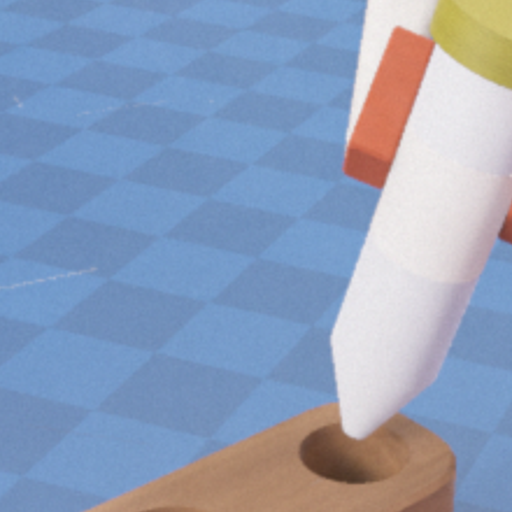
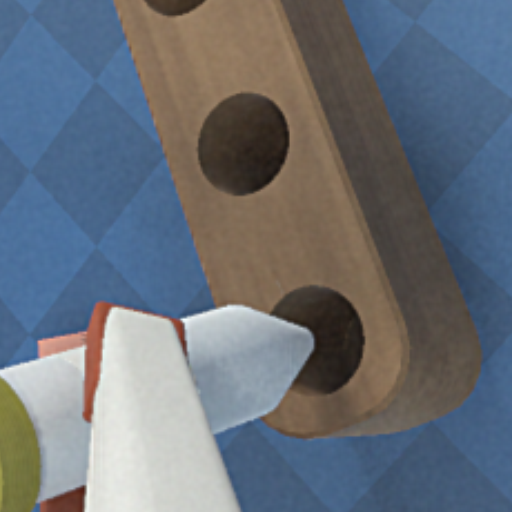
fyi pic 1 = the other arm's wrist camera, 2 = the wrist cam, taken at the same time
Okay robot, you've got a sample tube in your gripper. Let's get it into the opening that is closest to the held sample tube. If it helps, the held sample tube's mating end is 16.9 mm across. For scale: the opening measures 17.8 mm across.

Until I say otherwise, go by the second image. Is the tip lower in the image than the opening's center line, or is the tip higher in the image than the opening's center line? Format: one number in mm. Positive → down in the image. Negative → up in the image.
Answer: 0.2
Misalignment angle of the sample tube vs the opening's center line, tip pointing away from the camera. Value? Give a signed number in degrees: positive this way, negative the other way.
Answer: -10
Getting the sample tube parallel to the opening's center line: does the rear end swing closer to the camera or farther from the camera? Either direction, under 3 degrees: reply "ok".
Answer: closer
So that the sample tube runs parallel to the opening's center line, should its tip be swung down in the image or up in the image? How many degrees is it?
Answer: down, 14 degrees
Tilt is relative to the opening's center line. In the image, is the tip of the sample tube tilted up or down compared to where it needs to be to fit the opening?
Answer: up
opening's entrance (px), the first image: x=354, y=451
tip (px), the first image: x=355, y=429
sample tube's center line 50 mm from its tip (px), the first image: x=464, y=153
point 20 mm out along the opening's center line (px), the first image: x=356, y=341
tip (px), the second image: x=303, y=341
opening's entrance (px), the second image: x=312, y=340
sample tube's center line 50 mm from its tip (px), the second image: x=72, y=417
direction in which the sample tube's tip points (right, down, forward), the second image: [0.70, -0.13, 0.70]
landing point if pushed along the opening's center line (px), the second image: x=314, y=341
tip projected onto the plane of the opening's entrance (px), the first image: x=355, y=450
